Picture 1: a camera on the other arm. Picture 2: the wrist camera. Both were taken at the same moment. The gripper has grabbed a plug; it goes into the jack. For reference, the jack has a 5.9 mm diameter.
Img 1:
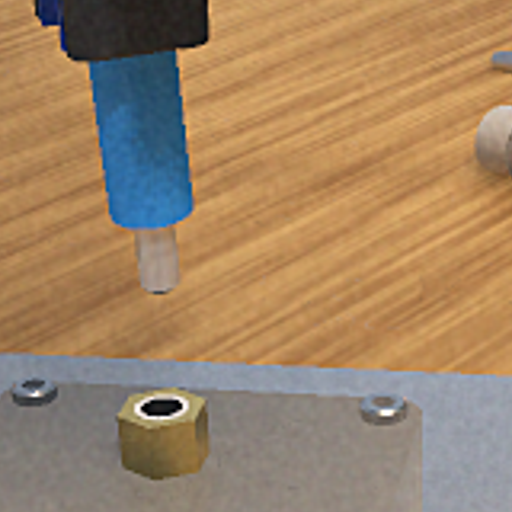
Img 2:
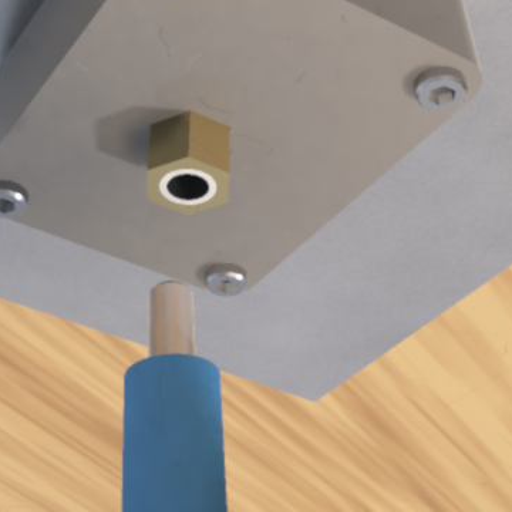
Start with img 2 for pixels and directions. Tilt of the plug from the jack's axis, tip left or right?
left
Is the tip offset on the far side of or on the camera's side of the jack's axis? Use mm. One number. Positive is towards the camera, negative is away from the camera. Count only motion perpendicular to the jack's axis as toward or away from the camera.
2
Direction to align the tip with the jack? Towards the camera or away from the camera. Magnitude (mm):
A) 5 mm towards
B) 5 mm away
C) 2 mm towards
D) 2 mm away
D
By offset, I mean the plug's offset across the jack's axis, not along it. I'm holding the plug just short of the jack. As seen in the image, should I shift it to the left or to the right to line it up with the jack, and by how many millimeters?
To the right, 2 mm
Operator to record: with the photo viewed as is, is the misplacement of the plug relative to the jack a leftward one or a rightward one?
Leftward
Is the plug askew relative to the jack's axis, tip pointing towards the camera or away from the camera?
towards
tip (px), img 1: (161, 287)
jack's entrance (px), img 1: (161, 407)
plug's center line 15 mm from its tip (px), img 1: (148, 182)
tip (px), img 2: (170, 288)
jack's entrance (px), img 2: (188, 186)
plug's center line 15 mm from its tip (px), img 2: (172, 411)
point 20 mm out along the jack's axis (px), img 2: (182, 321)
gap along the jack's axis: 17 mm
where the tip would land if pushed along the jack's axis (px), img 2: (176, 177)
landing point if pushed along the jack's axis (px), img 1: (171, 400)
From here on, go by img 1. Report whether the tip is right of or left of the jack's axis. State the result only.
right
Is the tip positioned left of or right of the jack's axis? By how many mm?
1 mm right
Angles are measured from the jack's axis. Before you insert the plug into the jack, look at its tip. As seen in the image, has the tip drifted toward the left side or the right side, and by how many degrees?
The right side, 1.8 degrees
